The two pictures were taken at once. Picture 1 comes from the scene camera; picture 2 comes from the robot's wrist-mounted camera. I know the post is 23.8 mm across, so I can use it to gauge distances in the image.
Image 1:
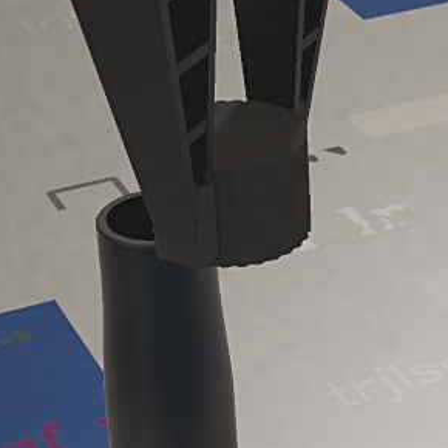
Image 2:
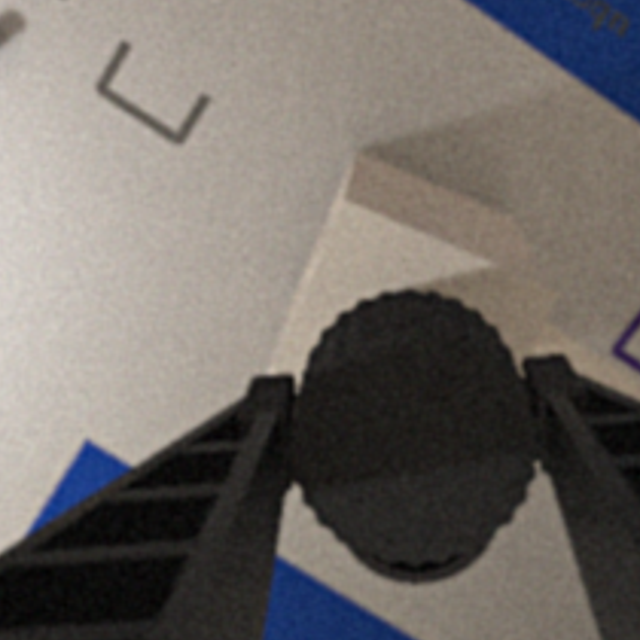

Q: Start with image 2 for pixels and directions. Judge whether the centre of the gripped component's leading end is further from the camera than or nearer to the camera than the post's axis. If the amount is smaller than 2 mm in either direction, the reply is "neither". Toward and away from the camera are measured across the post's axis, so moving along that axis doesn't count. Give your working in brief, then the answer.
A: Image 2: leading end at [410, 395], post at [417, 511]
Image 1: leading end at [234, 228], post at [154, 216]
Let g be the gap along the axis, d the offset away from image 2's camera, and s the offset to the right in image 2
s ≈ 0.1 mm
In image 2 it looks -16.0 mm out along the axis: 0.41 g + 0.91 d = -16.0
In image 1 it looks -3.6 mm out along the axis: 0.88 g + 0.27 d - 0.4 s = -3.6
Solving: g = 1.6 mm, d = -18.3 mm
=> nearer
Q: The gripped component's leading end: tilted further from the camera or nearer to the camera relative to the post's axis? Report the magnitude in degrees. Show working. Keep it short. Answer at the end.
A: Leading end at [410, 395]
20 mm back along its center line: [414, 448]
If it were straight, that would be at [413, 447]
The difference has a component of 1.8 px further from the camera
At about 7.73 px/mm, that's 1.8 / 7.73 = 0.2 mm
Its rear end leans asin(0.2 / 20) = 1° that way, so its leading end points nearer to the camera
=> nearer, 1 degree
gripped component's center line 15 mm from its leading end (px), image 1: [229, 160]
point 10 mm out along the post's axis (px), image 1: [151, 172]
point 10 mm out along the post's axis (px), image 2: [419, 542]
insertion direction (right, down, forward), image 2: [0.02, -0.26, 0.96]
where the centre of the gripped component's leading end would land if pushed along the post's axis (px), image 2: [409, 391]
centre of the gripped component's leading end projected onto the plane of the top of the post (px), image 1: [234, 235]
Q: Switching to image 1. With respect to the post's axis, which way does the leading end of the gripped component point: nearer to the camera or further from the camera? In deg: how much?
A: 0 degrees
